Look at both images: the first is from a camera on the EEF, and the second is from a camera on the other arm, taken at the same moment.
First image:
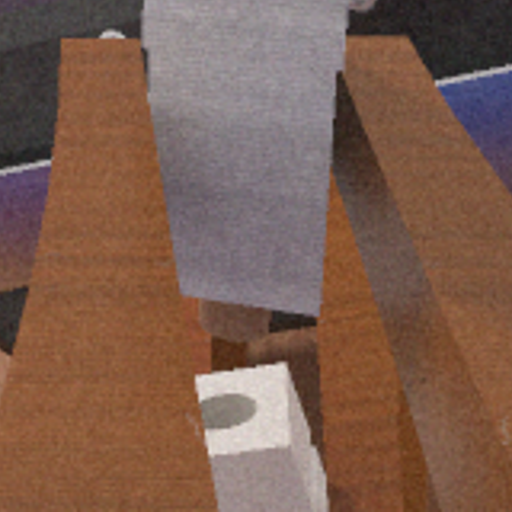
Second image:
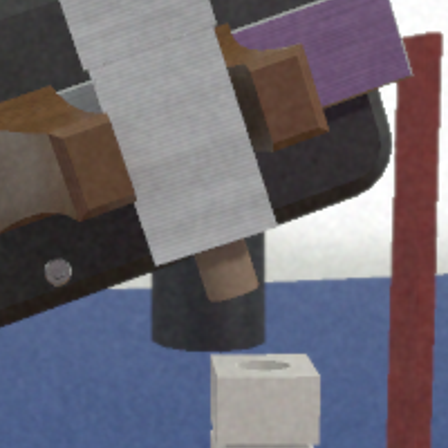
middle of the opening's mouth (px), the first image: (222, 411)
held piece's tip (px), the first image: (233, 326)
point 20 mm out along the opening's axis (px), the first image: (150, 217)
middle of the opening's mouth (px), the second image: (263, 365)
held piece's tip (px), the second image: (234, 293)
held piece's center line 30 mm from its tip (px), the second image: (146, 30)
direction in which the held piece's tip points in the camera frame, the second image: [0.33, 0.93, 0.16]
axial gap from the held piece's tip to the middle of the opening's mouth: 8 mm
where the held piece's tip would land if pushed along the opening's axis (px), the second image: (233, 365)
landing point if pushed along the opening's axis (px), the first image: (261, 404)

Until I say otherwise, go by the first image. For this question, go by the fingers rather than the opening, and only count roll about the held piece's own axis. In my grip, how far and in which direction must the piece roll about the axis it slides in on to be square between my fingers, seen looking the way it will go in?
12.8° counterclockwise

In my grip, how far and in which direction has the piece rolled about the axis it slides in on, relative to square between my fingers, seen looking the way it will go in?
12.8° clockwise

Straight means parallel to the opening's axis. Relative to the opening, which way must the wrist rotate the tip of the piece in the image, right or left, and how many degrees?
Right, 17.8 degrees

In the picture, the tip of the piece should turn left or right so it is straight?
right

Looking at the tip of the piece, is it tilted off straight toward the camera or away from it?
Away

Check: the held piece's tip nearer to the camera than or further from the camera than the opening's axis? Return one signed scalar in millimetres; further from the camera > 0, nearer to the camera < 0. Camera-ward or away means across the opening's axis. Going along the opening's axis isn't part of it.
-1

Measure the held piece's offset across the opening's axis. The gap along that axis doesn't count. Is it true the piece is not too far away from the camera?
Yes

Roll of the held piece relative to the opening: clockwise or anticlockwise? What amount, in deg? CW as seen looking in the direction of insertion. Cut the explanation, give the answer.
clockwise, 4.8°

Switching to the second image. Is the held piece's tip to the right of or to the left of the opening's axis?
left
